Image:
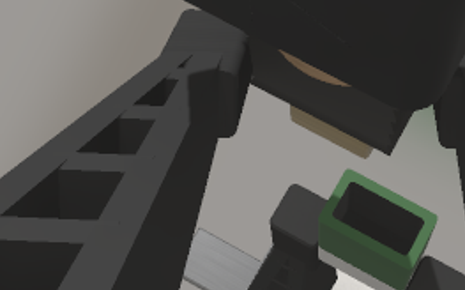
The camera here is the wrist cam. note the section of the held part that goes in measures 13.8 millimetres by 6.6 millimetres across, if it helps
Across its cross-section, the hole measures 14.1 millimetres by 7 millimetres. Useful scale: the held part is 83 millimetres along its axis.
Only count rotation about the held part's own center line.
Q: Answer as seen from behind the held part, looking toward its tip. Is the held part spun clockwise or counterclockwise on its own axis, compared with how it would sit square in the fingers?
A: clockwise
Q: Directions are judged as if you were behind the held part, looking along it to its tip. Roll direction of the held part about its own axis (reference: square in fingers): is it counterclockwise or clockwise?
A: clockwise
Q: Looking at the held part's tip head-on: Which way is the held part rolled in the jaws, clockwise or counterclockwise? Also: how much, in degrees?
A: counterclockwise, 26°
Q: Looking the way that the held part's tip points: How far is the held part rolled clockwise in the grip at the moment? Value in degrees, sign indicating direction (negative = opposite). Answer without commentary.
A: 26
